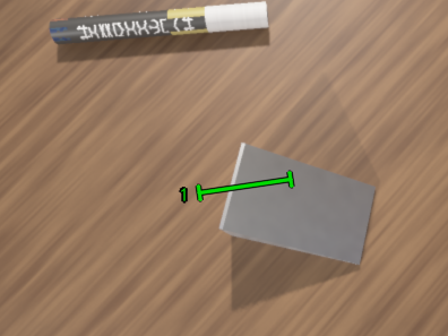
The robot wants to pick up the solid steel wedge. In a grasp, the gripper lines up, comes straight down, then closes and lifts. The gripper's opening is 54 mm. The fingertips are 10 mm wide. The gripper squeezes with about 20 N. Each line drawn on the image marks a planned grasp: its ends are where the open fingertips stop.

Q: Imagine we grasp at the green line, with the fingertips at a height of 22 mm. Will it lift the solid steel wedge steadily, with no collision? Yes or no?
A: No
